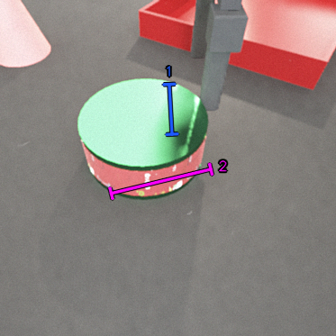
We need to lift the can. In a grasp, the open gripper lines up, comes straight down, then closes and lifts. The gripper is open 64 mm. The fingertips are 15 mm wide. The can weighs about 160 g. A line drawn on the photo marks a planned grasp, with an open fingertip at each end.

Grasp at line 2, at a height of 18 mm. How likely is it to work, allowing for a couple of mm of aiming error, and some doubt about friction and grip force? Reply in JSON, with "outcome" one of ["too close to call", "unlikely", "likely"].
{"outcome": "unlikely"}
